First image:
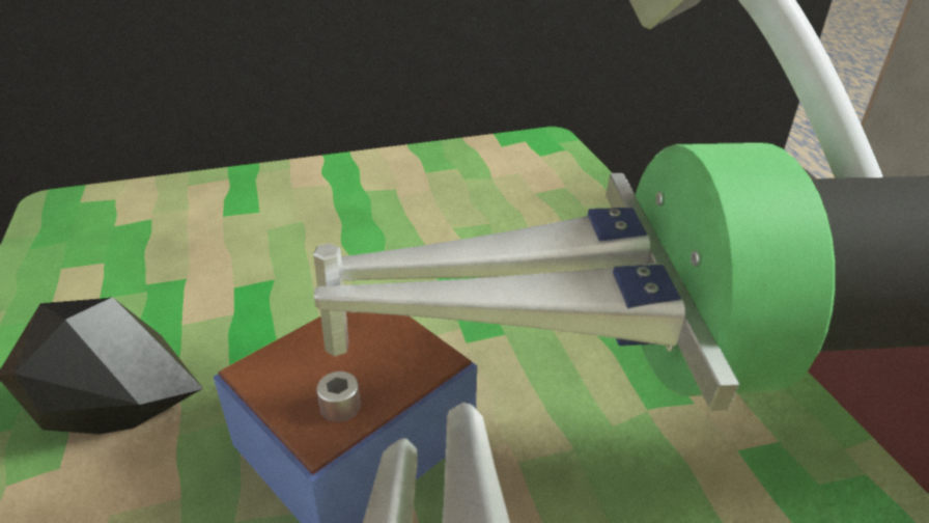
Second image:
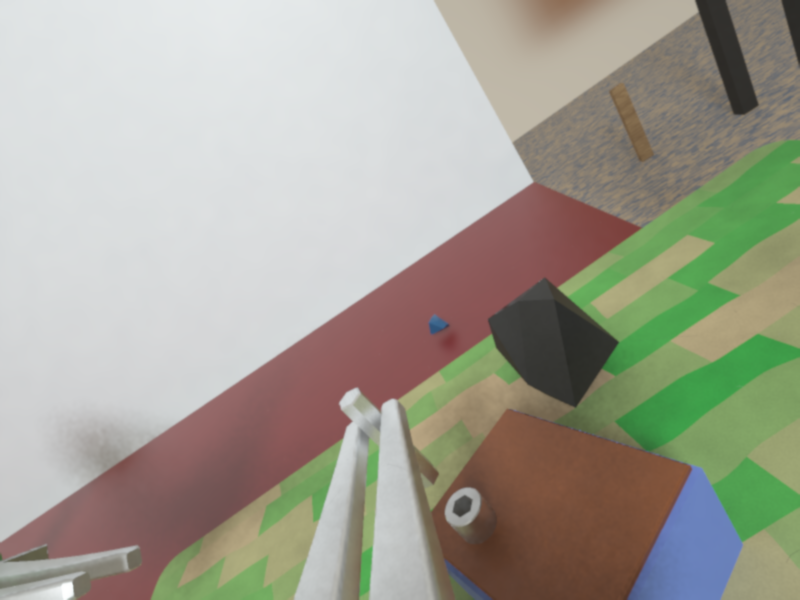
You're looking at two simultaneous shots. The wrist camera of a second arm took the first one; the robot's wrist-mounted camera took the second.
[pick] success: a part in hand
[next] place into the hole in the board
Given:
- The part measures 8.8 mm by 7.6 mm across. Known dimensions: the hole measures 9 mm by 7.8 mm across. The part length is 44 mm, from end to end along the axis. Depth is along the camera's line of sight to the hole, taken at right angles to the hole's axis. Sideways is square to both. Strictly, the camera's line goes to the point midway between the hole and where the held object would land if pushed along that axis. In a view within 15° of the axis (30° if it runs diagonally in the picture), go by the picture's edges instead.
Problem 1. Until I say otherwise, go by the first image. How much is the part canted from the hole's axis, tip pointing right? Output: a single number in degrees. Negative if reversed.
-1
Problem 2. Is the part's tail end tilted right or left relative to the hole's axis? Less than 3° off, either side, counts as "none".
none
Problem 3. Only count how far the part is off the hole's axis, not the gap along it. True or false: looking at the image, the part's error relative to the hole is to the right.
True
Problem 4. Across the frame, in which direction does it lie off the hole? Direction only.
right
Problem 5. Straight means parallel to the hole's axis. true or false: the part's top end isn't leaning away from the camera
true
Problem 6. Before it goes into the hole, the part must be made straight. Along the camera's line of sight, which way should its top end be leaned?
Away from the camera
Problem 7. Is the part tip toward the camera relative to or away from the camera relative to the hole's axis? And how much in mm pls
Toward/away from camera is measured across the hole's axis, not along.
toward, 1.6 mm
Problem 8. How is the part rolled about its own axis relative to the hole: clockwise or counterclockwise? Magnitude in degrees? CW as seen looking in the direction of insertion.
clockwise, 18°
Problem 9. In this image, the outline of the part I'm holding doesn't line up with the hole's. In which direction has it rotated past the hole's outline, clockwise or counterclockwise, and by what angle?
Clockwise, 18°.
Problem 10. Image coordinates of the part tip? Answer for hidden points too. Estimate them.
(337,348)
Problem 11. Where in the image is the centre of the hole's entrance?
(337,385)
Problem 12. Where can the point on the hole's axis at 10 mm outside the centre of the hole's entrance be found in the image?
(334,366)
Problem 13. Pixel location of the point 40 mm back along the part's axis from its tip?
(327,259)
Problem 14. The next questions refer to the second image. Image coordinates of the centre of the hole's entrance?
(462,505)
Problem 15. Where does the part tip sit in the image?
(429,478)
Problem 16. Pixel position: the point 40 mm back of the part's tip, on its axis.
(356,405)
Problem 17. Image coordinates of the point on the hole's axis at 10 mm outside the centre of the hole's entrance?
(447,489)
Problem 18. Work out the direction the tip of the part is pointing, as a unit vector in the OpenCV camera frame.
[0.60, 0.71, 0.37]
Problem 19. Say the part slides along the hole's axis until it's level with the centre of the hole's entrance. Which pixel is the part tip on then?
(460,512)
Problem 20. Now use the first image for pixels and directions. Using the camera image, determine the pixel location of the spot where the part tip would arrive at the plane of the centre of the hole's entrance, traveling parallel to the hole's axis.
(342,387)
